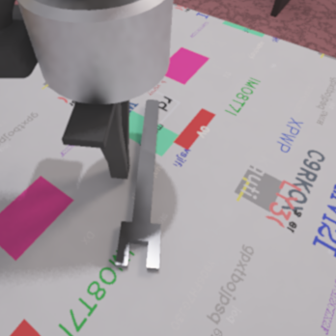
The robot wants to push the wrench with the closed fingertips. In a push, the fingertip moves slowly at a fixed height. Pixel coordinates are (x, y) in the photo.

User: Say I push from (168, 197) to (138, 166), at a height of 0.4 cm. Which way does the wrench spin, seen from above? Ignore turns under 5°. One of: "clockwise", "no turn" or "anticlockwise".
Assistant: no turn
